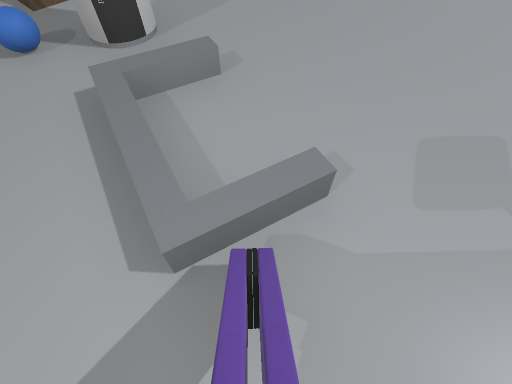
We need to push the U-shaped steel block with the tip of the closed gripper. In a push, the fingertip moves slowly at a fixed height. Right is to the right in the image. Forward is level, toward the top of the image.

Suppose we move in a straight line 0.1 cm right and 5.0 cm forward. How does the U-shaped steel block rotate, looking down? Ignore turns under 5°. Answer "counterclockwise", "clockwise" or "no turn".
counterclockwise

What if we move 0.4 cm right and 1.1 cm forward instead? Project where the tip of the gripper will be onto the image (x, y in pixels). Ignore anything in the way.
(260, 249)
